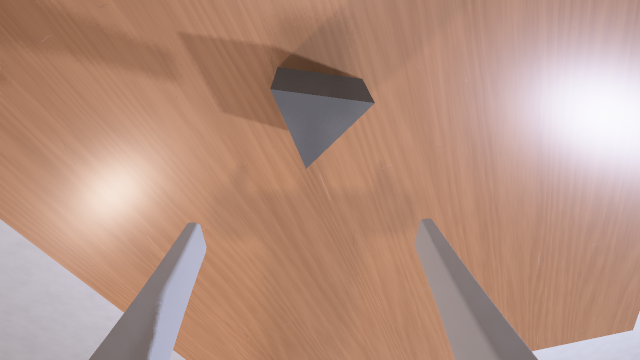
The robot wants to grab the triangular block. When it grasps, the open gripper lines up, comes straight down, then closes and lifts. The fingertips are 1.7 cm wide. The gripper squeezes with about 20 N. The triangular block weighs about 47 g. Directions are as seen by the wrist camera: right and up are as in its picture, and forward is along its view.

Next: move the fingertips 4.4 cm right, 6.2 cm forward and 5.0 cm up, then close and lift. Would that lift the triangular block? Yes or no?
No

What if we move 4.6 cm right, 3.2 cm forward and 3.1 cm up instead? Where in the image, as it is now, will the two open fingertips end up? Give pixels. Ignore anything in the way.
[313, 164] and [484, 163]

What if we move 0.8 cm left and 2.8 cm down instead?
[185, 303] and [399, 298]

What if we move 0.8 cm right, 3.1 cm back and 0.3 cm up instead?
[192, 245] and [472, 240]

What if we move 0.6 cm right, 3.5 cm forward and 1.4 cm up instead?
[239, 197] and [407, 195]
